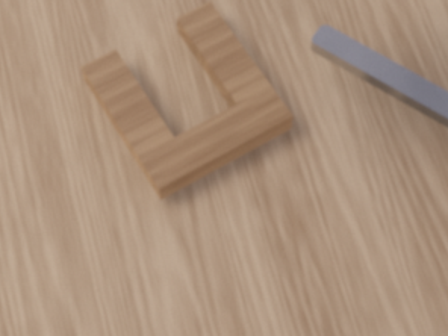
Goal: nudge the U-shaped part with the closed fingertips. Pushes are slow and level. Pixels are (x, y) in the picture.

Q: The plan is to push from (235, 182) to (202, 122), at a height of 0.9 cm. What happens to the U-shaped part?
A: It slides along with almost no turn.

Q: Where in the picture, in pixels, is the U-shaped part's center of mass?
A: (191, 105)
